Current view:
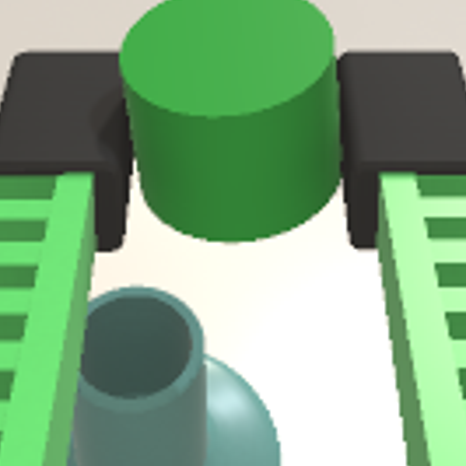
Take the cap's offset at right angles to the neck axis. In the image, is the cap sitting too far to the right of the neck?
Yes
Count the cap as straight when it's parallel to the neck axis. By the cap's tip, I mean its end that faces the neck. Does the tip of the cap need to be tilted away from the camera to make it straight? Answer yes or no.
yes
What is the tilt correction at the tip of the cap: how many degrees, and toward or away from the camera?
10° away from the camera
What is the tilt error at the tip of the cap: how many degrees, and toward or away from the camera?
10° toward the camera
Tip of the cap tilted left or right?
Right
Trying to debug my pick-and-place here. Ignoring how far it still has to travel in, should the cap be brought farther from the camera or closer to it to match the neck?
Closer
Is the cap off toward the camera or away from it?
away
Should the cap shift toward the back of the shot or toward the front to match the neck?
Toward the front
